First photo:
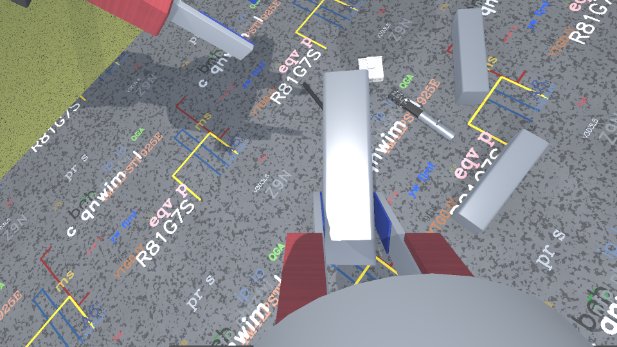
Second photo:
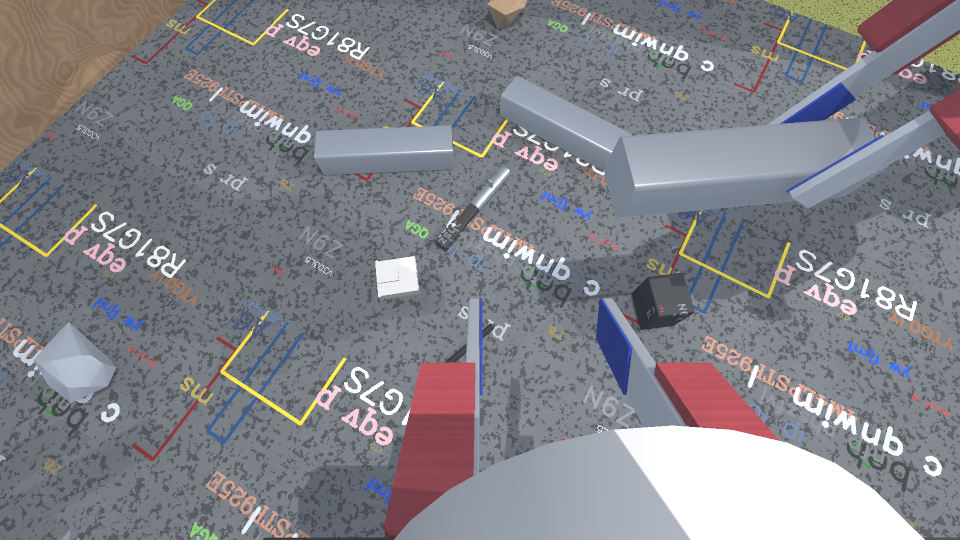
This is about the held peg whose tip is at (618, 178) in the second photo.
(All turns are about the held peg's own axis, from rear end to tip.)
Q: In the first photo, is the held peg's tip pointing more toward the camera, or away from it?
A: away
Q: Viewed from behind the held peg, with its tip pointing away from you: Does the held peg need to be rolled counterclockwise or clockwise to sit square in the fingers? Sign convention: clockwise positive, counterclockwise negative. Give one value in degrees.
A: 10
